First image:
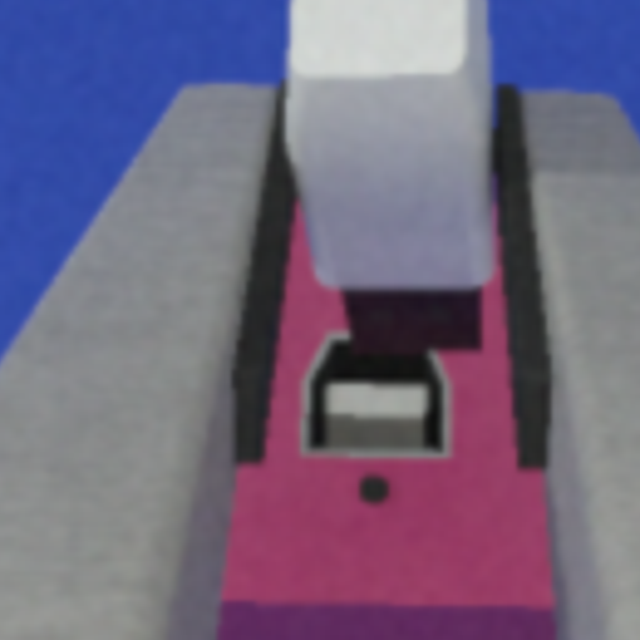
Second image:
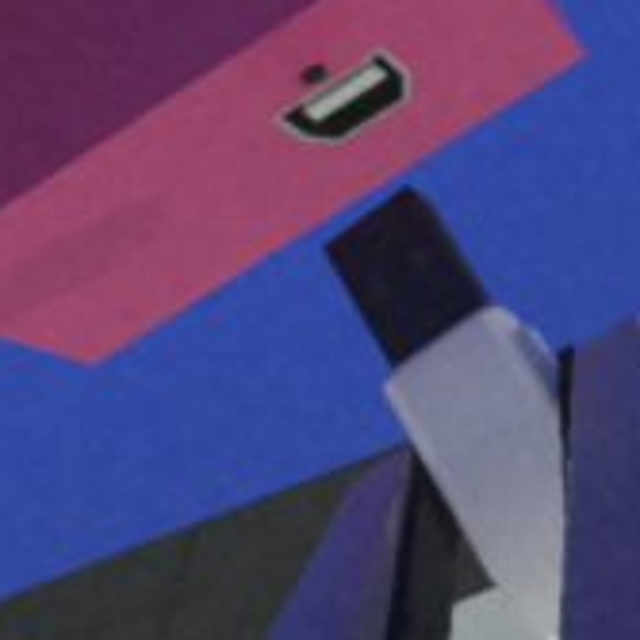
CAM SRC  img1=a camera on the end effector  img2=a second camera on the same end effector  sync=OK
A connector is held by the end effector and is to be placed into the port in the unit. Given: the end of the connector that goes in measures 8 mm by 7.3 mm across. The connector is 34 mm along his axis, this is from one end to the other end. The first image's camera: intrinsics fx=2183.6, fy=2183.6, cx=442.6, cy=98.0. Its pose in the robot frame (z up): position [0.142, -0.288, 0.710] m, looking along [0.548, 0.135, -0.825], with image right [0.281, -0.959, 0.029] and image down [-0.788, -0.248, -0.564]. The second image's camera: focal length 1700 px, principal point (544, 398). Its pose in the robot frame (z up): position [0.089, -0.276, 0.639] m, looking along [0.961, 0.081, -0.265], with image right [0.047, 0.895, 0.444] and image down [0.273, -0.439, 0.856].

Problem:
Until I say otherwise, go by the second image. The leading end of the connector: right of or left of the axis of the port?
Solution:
Left
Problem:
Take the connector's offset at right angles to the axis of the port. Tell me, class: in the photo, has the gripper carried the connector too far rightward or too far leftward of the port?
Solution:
It has carried it too far leftward.
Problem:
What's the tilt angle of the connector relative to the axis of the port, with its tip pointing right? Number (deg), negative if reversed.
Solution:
-4
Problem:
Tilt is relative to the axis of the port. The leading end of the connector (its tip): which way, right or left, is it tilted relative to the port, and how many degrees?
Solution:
Left, 4°
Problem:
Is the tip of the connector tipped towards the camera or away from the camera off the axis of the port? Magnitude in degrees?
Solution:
Away, 4 degrees
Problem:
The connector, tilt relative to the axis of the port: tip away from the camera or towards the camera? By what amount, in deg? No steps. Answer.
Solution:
Away, 4 degrees
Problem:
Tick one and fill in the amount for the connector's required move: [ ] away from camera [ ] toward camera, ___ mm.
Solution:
Toward camera, 2.4 mm
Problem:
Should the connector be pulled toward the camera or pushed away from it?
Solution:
pulled
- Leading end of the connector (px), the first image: (418, 301)
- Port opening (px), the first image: (376, 394)
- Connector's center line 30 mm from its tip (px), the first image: (384, 46)
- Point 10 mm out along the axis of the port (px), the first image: (377, 321)
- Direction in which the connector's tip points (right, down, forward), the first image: [0.05, 0.52, 0.86]
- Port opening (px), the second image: (350, 102)
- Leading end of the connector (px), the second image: (383, 227)
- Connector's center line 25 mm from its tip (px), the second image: (547, 503)
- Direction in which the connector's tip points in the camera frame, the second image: [-0.49, -0.81, 0.33]
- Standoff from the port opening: 9.2 mm
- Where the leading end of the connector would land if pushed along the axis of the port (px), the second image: (332, 127)
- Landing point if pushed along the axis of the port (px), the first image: (415, 369)
